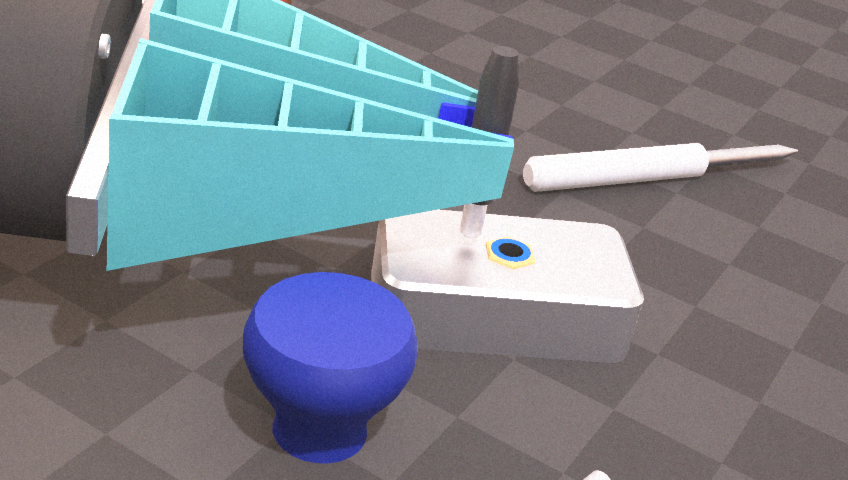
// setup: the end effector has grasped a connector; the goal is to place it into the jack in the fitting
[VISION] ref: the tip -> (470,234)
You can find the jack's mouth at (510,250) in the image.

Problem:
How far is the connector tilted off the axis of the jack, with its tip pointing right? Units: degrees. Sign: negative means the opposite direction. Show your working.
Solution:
Tip at (470,234)
30 mm back along its center line: (491,125)
If it were straight, that would be at (491,126)
The difference has a component of 0.3 px left
At about 4.33 px/mm, that's 0.3 / 4.33 = 0.1 mm
Its rear end leans asin(0.1 / 30) = 0° that way
Answer: 0
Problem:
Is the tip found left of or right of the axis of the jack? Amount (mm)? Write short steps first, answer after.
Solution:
Tip at (470,234), jack at (510,250)
Gap along the axis ≈ 1.5 mm
Pushed straight in, it lands at (469,239)
Its miss has a component of 43.1 px left
Scale that way ≈ 4.09 px/mm
Offset = 43.1 / 4.09 = 10.5 mm
Answer: left, 10.5 mm
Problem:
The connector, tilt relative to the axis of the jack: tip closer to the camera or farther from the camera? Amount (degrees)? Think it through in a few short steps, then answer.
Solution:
If it were straight, the connector would be seen about 58° from end-on
It's seen about 59° from end-on
Its rear end leans 59 - 58 = 1° farther from the camera, so its tip points closer to the camera
Answer: closer, 1°
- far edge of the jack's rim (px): (512,243)
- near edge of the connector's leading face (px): (469,238)
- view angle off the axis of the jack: 57°
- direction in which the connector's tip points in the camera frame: [-0.14, 0.84, 0.53]
